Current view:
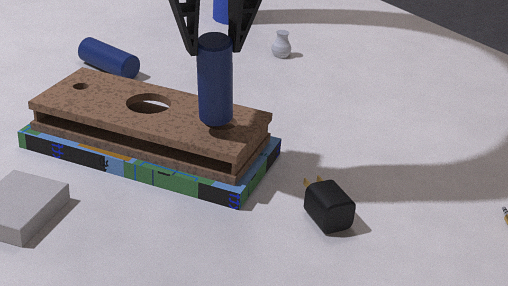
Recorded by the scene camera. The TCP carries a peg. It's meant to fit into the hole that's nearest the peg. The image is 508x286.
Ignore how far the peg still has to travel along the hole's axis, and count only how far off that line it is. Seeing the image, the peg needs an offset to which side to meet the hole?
The right

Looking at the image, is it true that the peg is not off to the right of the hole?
Yes

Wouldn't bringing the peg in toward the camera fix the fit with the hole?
No

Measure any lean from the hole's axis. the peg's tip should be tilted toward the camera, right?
yes

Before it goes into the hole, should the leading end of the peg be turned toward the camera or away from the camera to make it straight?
toward

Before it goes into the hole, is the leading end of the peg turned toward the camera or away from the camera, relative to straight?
away

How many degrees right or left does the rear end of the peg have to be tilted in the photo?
3° right.
